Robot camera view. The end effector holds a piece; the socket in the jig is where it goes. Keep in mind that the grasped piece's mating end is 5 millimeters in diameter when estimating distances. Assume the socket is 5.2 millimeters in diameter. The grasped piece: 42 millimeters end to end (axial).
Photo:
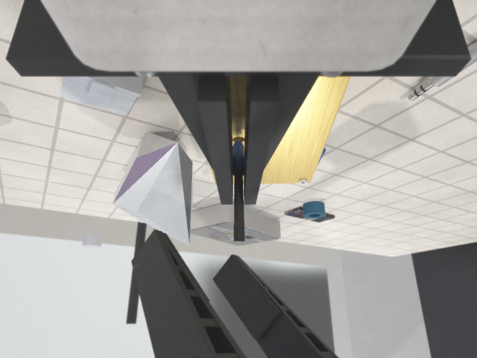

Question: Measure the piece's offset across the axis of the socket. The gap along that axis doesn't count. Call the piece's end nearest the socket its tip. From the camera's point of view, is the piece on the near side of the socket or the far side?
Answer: The near side.
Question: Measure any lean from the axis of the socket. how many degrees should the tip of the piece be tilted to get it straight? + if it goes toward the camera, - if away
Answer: -14°
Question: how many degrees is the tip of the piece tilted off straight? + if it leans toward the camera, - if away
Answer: +14°
